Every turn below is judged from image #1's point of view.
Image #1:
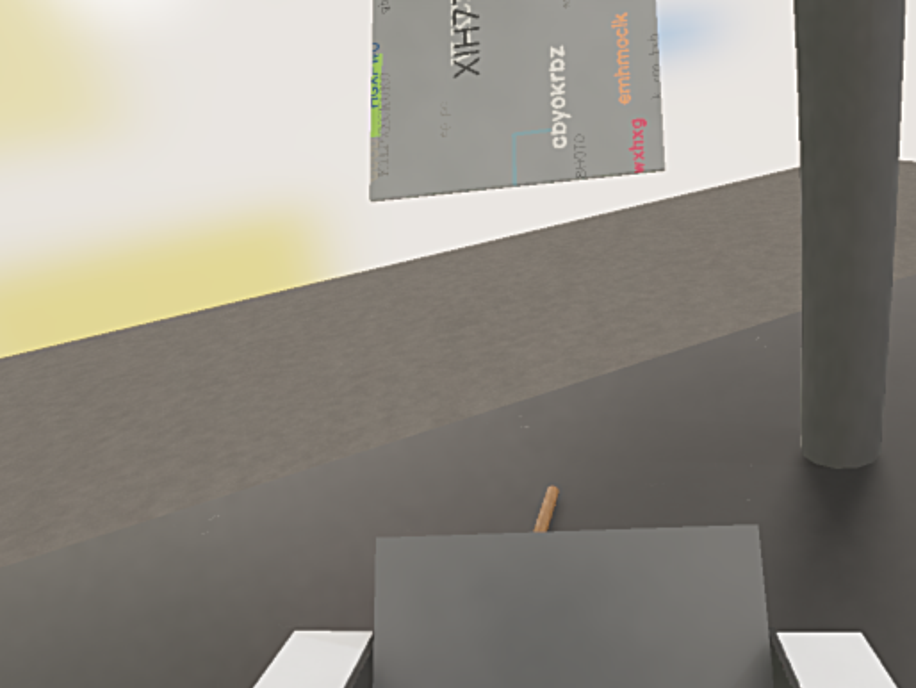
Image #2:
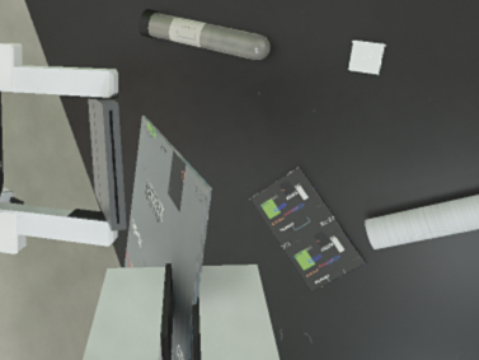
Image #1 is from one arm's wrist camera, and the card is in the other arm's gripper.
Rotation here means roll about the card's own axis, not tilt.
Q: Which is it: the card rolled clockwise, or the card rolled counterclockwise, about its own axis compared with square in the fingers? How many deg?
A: counterclockwise, 10°
